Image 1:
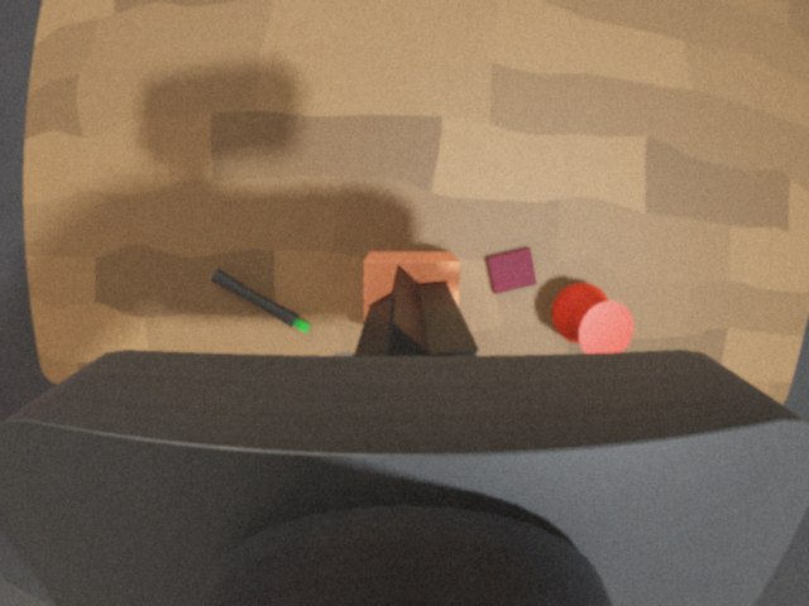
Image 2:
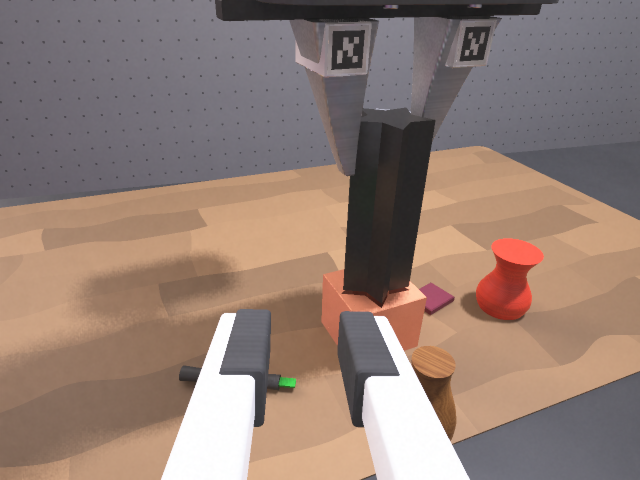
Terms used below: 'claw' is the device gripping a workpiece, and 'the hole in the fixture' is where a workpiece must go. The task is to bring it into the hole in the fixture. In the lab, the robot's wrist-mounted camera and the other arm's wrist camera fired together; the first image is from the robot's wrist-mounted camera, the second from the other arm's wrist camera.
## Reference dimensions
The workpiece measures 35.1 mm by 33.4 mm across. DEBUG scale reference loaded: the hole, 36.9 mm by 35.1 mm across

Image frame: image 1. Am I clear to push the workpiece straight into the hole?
Yes. It's lined up and straight, so slide it straight in.
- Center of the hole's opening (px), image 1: (411, 306)
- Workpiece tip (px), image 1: (411, 307)
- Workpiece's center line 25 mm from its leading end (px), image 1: (412, 323)
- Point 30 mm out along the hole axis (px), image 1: (412, 324)
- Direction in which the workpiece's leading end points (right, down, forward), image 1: [0.00, -0.23, 0.97]
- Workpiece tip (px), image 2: (373, 281)
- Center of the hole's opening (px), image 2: (373, 284)
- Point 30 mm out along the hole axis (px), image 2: (378, 236)
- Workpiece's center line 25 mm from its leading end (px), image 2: (378, 241)
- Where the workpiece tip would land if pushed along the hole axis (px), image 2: (373, 285)
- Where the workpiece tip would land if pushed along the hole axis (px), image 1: (411, 306)
